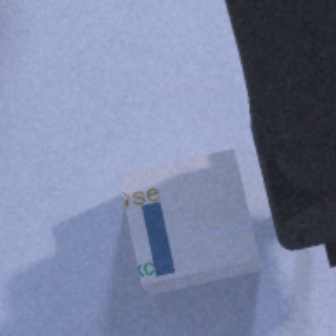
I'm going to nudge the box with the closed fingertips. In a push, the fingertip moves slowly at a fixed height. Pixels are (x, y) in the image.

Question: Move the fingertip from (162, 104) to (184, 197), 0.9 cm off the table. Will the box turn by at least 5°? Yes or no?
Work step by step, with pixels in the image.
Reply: In the image, it goes mostly down.
The center of mass is at (191, 223).
The push's line passes through the center of mass.
Pushing down, through the center of mass, slides it with almost no turn.
Answer: No
